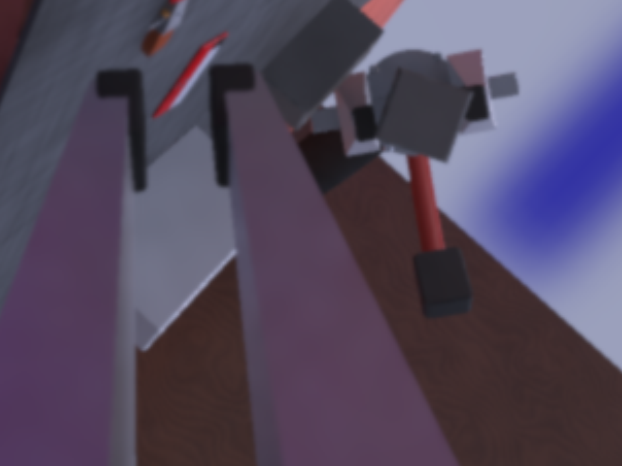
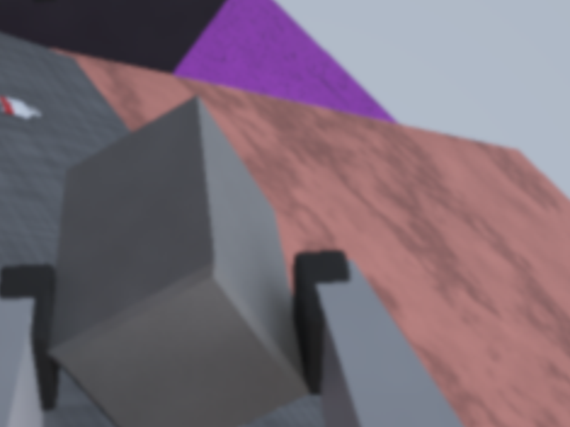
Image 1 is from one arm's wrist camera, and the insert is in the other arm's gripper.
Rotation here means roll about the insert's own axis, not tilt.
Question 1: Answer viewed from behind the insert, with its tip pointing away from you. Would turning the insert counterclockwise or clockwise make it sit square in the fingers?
Clockwise
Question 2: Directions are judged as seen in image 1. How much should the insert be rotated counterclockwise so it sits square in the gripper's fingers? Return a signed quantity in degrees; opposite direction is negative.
29.8
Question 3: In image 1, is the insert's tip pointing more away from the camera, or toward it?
Toward
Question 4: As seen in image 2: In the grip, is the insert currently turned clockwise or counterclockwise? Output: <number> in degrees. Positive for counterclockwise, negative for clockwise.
29.8
